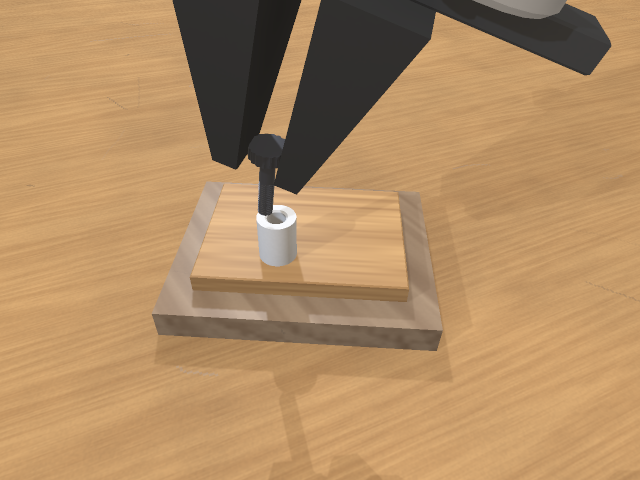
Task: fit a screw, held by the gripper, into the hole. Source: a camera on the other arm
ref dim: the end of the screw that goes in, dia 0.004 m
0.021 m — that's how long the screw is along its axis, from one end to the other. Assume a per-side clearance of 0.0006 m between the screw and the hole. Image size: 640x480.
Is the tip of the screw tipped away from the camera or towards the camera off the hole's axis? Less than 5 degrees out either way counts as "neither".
away
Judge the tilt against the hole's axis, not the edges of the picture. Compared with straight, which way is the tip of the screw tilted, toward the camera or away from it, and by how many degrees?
Away from the camera, 6°
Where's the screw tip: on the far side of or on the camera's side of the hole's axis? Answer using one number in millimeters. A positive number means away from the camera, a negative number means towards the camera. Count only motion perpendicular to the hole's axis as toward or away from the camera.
-1.8
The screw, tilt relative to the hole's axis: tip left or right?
left
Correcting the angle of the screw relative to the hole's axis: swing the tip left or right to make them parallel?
right
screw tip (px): [265, 210]
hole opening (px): [276, 216]
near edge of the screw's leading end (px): [265, 216]
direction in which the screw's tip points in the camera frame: [-0.12, 0.68, 0.72]
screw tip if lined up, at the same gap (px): [275, 206]
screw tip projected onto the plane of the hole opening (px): [265, 221]
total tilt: 8 degrees
